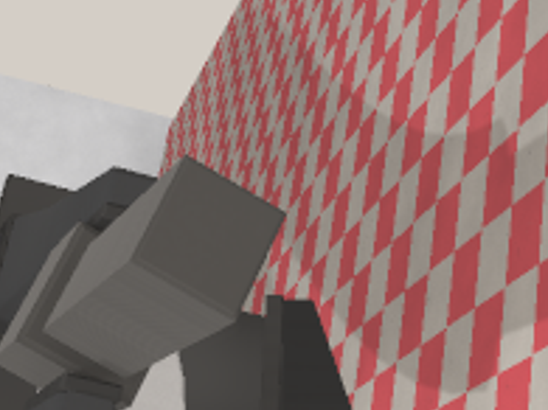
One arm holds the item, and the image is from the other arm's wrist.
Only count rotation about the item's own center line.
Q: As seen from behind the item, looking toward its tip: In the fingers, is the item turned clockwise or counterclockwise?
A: Counterclockwise
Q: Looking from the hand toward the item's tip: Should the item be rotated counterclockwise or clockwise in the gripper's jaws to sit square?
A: Clockwise
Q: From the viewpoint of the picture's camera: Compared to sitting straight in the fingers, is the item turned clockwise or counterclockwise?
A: Clockwise
